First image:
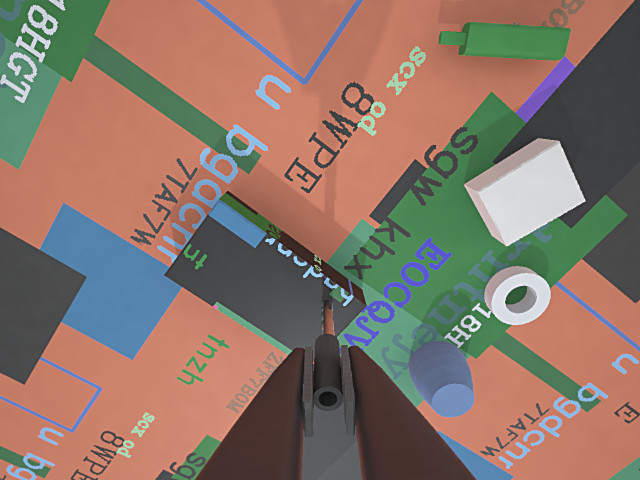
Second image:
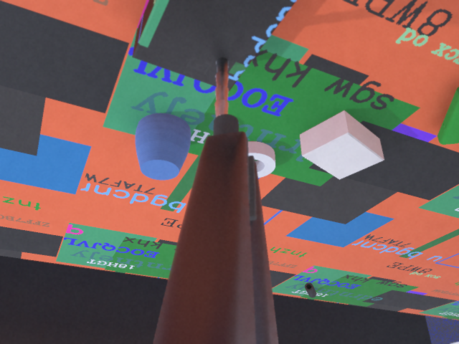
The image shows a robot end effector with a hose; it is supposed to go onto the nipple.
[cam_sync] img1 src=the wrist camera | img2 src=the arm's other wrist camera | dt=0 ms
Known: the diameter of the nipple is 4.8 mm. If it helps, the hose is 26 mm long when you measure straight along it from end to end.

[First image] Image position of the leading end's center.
[327, 343]
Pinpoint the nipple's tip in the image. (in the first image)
[329, 344]
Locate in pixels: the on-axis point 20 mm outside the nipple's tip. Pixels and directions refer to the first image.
[331, 385]
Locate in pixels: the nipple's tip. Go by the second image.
[221, 118]
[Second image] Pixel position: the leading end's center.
[226, 121]
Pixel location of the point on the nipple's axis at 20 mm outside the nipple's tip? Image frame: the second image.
[220, 168]
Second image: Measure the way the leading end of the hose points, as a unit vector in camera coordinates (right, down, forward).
[-0.01, -0.83, 0.56]
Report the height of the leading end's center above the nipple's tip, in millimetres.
2.2 mm
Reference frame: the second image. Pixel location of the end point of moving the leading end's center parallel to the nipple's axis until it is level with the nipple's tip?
[226, 116]
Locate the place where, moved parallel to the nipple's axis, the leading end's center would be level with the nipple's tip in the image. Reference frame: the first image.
[326, 339]
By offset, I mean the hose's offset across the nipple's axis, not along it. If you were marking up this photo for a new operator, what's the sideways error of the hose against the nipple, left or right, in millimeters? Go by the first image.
Left, 0.7 mm
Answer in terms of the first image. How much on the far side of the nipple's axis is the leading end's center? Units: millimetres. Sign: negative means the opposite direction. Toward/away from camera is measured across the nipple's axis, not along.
-1.8
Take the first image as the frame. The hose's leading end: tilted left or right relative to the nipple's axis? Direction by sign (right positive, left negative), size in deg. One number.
1
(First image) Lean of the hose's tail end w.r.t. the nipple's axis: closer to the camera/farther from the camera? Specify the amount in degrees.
closer, 1°
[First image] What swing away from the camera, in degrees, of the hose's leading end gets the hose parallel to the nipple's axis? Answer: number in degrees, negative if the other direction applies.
-1
